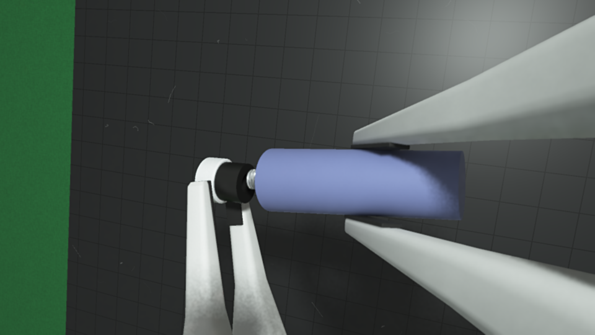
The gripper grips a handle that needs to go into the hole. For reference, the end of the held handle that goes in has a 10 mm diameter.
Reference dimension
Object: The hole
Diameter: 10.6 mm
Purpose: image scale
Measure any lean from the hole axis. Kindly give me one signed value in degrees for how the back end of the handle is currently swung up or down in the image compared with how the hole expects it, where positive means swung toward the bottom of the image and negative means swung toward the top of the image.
-4°

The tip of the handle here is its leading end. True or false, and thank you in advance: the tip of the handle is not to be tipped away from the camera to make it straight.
True

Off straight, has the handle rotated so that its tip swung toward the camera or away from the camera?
Away from the camera

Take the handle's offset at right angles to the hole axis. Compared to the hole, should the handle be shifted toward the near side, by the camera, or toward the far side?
Toward the far side, 5.9 mm.
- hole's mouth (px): x=246, y=183
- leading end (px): x=252, y=179
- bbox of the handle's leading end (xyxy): [246, 169, 257, 189]
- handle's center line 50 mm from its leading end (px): x=348, y=182
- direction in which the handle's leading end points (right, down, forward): [-0.88, -0.01, 0.48]
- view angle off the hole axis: 60°
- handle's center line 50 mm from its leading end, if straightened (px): x=351, y=189
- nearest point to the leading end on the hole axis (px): x=257, y=184
